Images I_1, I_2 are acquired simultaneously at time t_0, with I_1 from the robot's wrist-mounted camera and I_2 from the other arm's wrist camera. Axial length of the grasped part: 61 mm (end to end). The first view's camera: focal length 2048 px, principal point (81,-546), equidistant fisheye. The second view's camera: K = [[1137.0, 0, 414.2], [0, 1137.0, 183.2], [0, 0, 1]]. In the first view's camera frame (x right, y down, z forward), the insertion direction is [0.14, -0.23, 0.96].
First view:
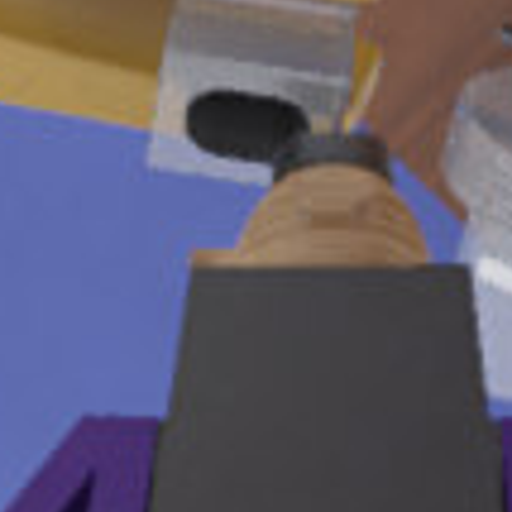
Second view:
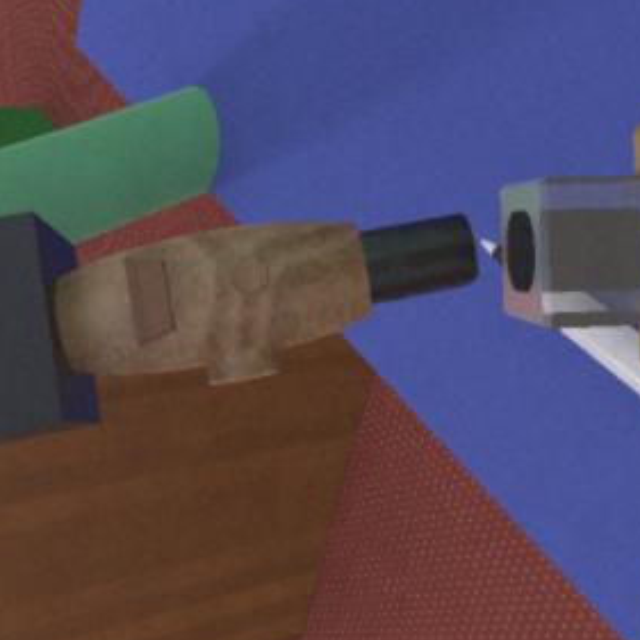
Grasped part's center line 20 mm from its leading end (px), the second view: (187,302)
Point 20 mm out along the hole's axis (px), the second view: (217,259)
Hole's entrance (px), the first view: (246,127)
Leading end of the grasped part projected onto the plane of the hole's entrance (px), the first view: (334,142)
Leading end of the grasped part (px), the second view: (466,249)
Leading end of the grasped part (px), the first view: (332,163)
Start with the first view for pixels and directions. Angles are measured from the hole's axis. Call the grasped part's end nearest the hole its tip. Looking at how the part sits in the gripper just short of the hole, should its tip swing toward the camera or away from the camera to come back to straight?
Its tip should swing 9° toward the camera.
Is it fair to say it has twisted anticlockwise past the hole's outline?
Yes
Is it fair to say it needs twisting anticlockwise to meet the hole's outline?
No
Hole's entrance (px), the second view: (520,251)
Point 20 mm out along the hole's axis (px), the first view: (220,306)
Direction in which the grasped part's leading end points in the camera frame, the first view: [0.12, -0.07, 0.99]
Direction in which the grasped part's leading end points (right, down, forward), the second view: [0.97, -0.18, 0.14]
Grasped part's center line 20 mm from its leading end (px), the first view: (330,305)
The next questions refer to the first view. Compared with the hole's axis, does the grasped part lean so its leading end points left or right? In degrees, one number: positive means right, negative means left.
-1
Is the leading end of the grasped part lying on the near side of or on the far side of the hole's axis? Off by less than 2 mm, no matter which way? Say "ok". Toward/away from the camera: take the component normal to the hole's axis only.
ok
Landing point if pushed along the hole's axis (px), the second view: (501,248)
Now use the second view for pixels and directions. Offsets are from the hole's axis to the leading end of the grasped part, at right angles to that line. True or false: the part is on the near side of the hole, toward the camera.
False
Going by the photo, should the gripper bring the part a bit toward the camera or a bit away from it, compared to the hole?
A bit toward the camera, 5.8 mm.
